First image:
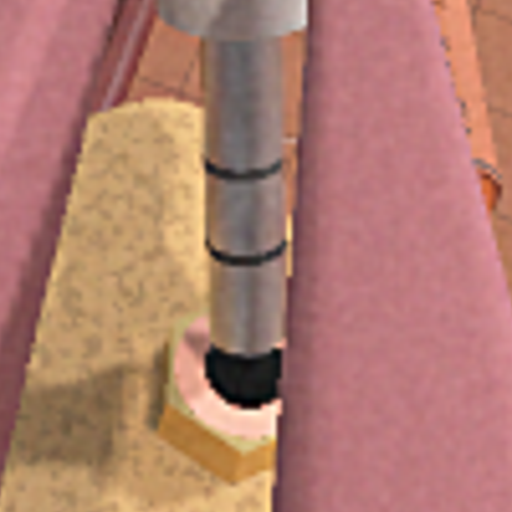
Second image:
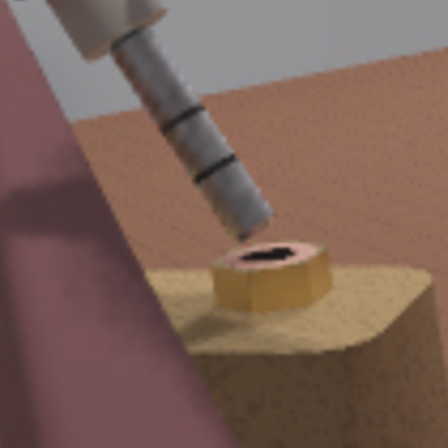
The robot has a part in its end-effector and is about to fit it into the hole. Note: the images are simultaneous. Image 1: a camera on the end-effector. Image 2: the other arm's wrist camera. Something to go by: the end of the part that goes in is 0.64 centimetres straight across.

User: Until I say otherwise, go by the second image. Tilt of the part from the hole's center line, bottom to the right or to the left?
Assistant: Right

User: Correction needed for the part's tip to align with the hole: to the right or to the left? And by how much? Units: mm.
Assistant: Right, 0.9 mm

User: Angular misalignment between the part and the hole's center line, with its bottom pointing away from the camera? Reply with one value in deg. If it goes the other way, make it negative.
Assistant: -13

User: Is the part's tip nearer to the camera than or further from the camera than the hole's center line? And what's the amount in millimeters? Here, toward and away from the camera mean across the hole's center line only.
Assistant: Further, 0.4 mm
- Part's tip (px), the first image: (248, 341)
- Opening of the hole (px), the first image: (246, 369)
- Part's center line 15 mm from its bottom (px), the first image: (244, 178)
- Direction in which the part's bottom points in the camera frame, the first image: [0.00, 0.94, 0.35]
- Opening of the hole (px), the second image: (268, 255)
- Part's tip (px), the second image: (257, 233)
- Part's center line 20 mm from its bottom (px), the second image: (169, 100)
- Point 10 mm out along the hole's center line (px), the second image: (255, 178)
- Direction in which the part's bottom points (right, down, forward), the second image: [0.51, 0.83, -0.23]
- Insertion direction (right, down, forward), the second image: [0.18, 0.98, 0.06]
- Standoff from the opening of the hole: 2.9 mm
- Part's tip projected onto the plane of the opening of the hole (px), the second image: (261, 255)
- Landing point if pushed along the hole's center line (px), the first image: (241, 359)
